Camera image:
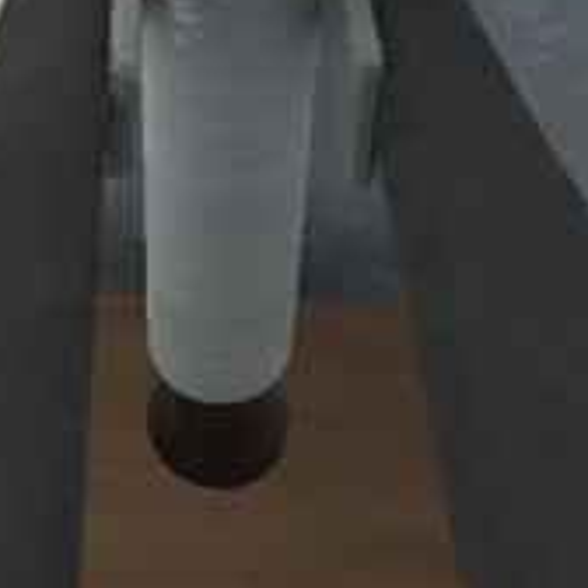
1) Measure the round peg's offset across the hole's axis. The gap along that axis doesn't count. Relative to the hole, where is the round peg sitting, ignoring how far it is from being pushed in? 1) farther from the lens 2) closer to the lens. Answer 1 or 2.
1
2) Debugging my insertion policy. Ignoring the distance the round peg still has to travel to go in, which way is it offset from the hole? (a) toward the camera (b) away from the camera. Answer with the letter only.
b
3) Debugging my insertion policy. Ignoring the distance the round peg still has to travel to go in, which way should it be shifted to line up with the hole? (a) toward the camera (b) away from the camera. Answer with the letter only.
a
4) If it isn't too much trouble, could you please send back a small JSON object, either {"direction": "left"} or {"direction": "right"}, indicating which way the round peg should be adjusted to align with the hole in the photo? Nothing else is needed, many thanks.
{"direction": "right"}
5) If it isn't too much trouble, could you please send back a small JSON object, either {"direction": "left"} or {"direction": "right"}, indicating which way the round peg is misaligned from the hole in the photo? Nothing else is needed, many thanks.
{"direction": "left"}
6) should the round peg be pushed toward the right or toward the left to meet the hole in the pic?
toward the right
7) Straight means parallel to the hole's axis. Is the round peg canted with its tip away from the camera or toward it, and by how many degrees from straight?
Tip toward the camera, 2°
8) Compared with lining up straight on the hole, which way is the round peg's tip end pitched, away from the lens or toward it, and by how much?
Toward the lens, 2°
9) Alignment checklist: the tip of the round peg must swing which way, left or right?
left
